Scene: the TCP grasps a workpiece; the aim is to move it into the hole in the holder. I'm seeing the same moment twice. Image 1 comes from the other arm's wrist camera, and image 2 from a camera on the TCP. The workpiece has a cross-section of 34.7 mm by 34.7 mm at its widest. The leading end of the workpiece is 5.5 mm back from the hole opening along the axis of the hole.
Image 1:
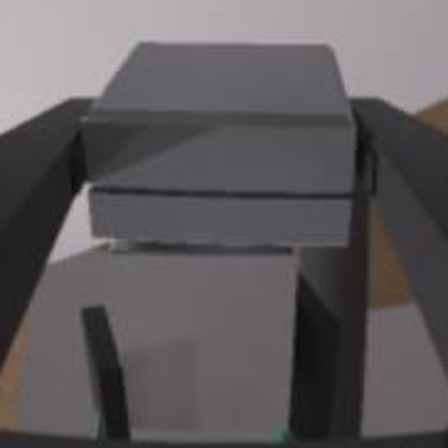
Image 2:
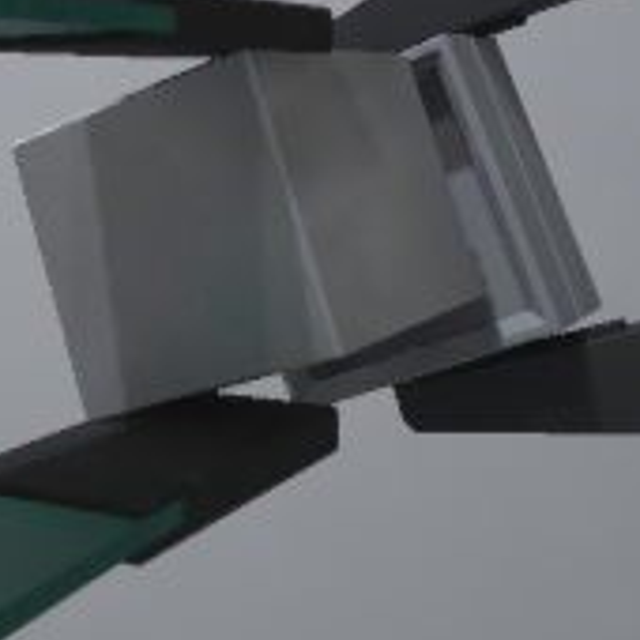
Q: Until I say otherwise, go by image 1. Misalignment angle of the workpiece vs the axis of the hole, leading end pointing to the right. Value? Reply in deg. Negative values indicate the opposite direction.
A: 0.1
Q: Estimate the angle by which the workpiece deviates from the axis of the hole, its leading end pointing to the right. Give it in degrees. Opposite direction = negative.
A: 0.1
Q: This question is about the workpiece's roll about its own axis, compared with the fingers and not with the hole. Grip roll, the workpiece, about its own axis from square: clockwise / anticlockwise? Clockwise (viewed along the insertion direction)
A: anticlockwise
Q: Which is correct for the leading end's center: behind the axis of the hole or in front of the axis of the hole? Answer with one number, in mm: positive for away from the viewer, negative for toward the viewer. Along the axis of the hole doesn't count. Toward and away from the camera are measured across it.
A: 0.8
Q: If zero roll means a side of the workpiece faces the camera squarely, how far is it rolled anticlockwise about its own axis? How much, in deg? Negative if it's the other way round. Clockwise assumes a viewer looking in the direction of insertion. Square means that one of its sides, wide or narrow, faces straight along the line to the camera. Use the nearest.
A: 2.8
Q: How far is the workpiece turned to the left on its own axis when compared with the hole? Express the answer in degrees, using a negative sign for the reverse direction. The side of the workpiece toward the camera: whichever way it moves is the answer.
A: -2.9
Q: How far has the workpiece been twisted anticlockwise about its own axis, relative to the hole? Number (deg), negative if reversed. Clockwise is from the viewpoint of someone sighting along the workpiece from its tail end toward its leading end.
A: -2.9
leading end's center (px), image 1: (206, 209)
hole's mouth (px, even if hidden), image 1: (226, 186)
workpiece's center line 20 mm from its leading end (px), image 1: (207, 289)
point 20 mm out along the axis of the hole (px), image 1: (226, 269)
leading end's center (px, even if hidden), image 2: (338, 208)
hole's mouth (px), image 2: (367, 230)
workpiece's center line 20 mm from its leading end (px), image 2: (274, 220)
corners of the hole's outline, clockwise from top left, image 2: (225, 157), (431, 66), (528, 314), (306, 386)
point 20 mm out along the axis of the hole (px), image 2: (305, 246)
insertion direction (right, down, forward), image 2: [0.50, -0.01, 0.87]
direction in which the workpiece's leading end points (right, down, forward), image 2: [0.49, -0.01, 0.87]
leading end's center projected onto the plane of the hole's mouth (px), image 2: (354, 205)
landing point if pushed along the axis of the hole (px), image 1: (205, 185)
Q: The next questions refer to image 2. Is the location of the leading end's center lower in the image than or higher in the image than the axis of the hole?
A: higher
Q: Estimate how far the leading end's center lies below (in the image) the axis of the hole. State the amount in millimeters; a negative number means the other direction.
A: -4.1
